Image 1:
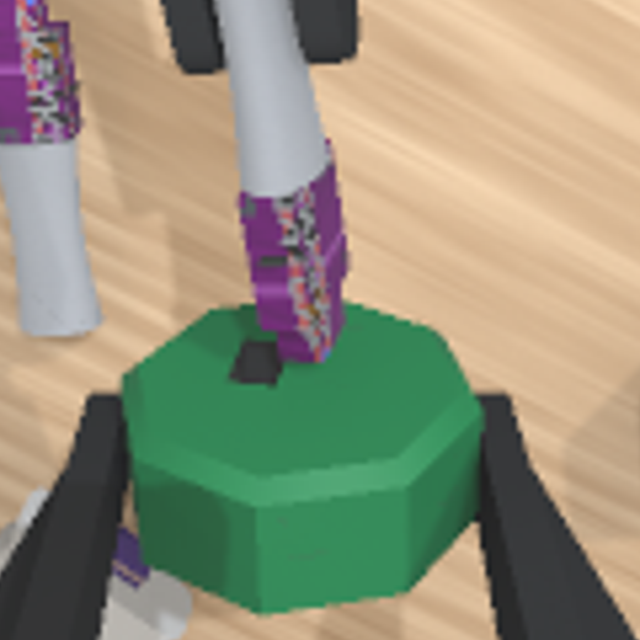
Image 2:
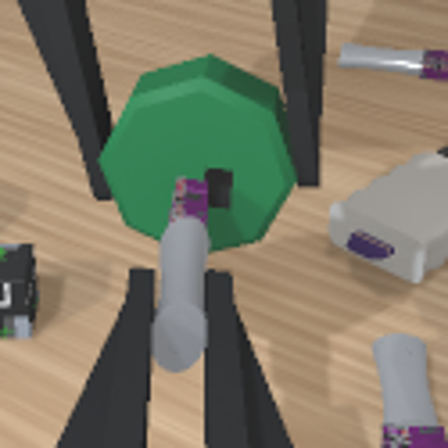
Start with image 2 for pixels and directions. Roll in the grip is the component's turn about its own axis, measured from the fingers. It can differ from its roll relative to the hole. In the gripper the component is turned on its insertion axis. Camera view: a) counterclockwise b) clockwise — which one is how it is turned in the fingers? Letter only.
b
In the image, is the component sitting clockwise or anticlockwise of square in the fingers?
clockwise
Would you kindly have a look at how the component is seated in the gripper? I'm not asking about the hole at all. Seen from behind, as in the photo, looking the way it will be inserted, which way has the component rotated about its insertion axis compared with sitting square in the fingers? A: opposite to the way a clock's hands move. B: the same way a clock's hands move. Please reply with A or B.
B
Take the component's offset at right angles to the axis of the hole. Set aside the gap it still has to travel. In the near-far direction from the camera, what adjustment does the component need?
Move it nearer the camera.
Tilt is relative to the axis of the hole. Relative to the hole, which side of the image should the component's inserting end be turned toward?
Right
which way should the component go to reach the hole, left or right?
right
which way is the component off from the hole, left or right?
left
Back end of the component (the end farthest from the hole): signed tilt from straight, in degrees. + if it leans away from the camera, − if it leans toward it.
-3°
